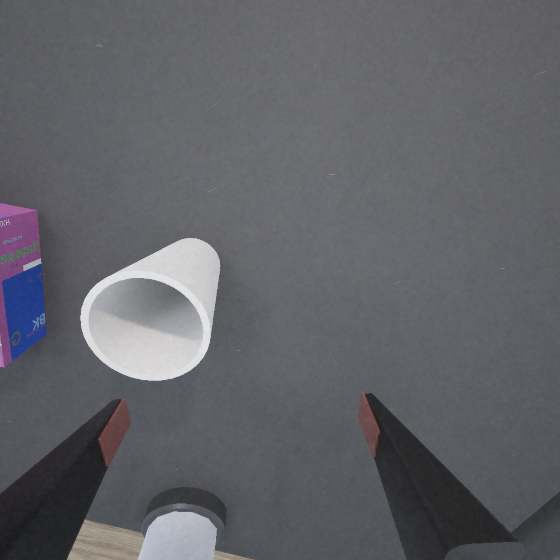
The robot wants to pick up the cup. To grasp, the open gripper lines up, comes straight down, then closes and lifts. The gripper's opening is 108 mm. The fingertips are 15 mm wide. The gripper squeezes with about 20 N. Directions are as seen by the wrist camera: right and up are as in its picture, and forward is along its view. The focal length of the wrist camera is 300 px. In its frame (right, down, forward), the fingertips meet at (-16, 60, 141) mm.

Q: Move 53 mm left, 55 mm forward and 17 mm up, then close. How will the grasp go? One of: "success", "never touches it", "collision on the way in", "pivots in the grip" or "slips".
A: slips
